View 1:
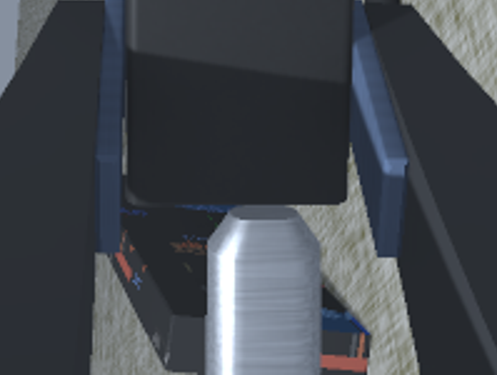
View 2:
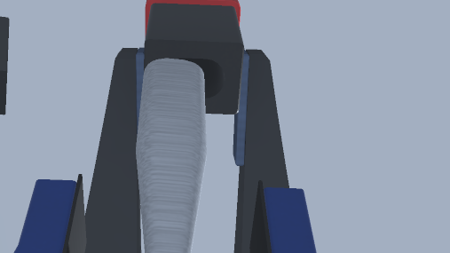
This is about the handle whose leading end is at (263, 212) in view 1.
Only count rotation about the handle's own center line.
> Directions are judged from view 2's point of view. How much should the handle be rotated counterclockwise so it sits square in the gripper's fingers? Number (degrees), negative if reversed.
3

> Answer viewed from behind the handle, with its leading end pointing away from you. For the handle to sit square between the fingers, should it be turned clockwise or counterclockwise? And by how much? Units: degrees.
counterclockwise, 3°

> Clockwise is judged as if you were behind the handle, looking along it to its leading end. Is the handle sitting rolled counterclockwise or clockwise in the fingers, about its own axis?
clockwise

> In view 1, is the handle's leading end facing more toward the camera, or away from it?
toward

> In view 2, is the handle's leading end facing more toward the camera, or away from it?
away

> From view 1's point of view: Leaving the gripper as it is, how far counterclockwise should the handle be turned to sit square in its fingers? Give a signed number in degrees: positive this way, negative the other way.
-3
